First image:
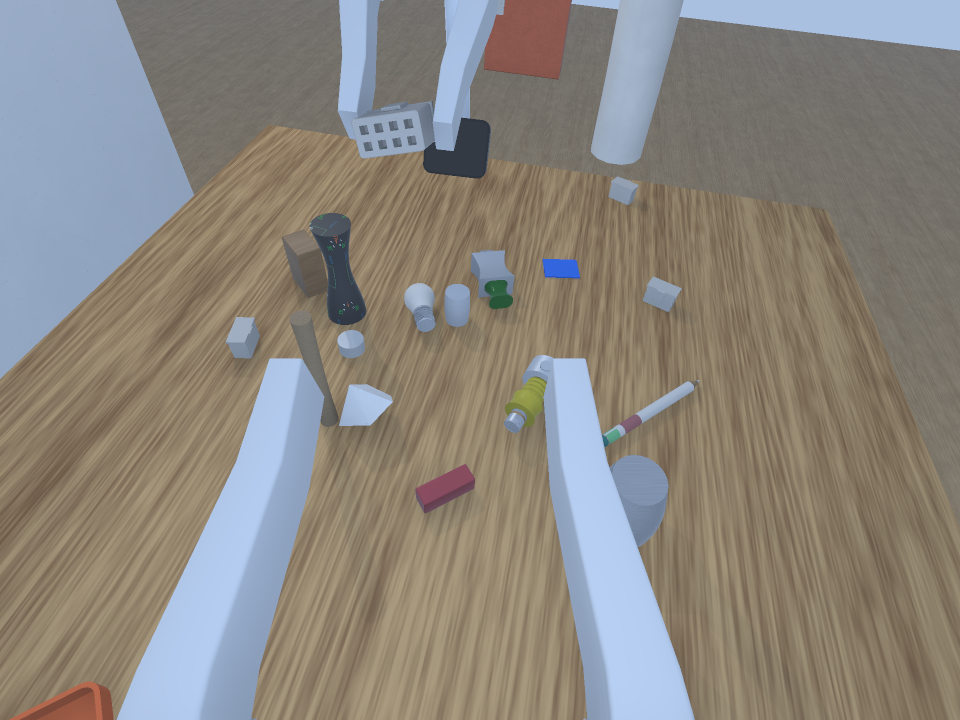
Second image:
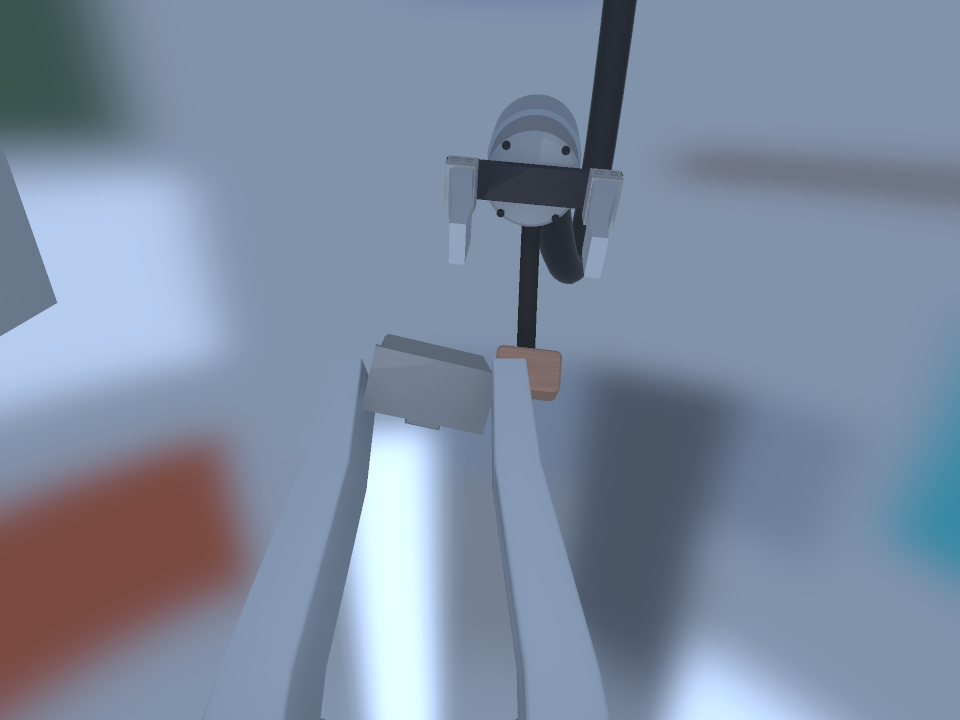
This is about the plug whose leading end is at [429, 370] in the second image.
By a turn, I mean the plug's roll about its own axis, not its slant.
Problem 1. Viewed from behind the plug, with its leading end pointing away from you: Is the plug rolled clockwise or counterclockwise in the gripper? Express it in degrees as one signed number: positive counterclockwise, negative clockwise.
-15
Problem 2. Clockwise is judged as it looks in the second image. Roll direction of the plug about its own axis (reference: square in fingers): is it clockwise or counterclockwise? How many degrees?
clockwise, 15°
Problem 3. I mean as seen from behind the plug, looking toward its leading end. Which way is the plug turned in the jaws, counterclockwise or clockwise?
clockwise
